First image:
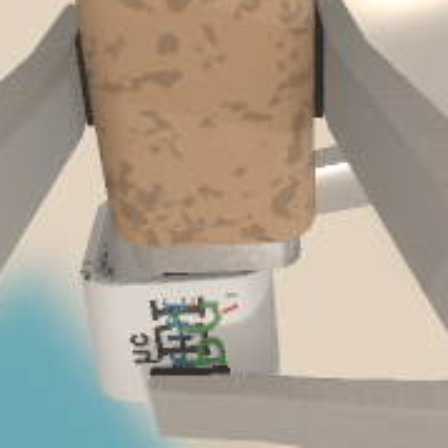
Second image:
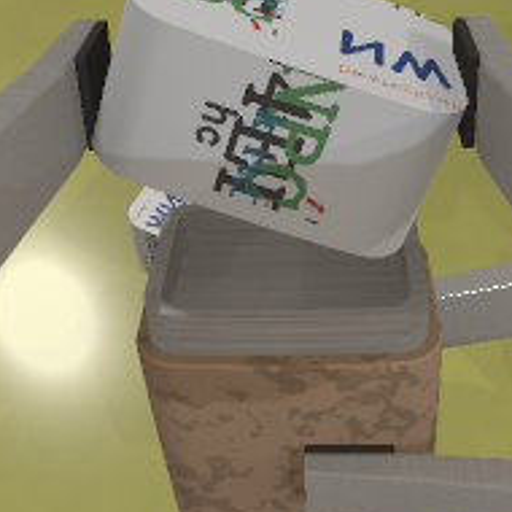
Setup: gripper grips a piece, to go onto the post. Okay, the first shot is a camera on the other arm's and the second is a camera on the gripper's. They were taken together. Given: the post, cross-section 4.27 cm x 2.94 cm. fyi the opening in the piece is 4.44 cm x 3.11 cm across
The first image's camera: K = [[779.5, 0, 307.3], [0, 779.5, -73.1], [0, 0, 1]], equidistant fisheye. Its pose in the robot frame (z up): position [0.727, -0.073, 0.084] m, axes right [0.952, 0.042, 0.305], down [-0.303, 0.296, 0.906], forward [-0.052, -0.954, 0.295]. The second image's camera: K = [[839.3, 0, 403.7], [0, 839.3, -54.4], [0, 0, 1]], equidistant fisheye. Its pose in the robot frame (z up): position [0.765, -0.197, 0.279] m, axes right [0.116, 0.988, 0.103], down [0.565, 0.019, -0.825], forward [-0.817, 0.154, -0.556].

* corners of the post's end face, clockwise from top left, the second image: x=167, y=202, x=412, y=200, x=432, y=312, x=139, y=314
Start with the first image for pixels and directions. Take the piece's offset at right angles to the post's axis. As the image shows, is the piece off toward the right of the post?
No
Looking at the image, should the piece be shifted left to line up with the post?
No
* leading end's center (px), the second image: x=257, y=156
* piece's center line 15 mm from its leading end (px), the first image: x=182, y=293
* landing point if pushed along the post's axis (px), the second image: x=262, y=220
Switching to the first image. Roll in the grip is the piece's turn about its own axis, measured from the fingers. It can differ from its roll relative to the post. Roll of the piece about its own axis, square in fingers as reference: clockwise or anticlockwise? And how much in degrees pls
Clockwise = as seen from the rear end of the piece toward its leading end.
5° clockwise
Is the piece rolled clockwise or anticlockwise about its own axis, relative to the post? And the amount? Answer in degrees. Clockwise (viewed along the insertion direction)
5° clockwise
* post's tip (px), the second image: x=286, y=255
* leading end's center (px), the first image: x=175, y=230
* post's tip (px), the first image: x=217, y=194
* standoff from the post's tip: 13 mm
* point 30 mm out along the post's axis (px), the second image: x=277, y=89
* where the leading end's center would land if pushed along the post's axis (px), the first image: x=168, y=182
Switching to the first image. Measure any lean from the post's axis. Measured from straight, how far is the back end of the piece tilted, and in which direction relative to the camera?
19°, toward the camera
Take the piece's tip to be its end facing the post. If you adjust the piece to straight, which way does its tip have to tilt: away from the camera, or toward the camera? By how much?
Toward the camera, 19 degrees
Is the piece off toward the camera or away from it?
away
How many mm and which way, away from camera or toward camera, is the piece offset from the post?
5 mm away from the camera.
